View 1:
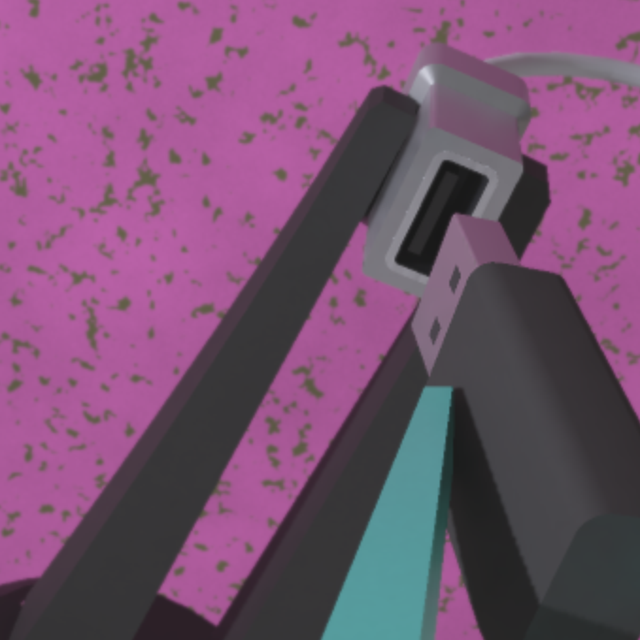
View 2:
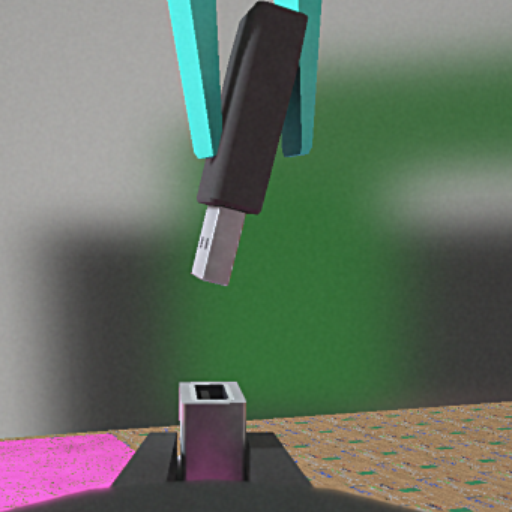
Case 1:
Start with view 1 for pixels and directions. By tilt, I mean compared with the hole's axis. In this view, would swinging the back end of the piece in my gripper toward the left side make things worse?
No

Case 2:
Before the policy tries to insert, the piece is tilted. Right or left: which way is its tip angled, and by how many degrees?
Left, 13 degrees

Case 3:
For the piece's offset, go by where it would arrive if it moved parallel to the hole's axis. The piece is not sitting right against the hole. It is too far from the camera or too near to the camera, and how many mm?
Too near to the camera, by 3.3 mm.

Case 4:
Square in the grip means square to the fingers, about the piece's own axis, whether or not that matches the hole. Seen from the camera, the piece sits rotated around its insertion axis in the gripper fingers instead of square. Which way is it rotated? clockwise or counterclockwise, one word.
clockwise

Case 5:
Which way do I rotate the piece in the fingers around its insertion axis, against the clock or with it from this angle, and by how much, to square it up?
Against the clock, 22°

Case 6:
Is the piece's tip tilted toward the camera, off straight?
Yes.

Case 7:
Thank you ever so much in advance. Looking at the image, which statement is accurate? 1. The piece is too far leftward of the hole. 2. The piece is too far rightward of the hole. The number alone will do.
2

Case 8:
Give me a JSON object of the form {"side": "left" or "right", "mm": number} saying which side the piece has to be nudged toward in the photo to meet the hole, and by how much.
{"side": "left", "mm": 1.4}

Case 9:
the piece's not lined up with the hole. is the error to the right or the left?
to the right

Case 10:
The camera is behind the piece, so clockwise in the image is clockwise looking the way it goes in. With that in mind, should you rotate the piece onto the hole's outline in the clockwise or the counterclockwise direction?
Rotate it in the clockwise direction.
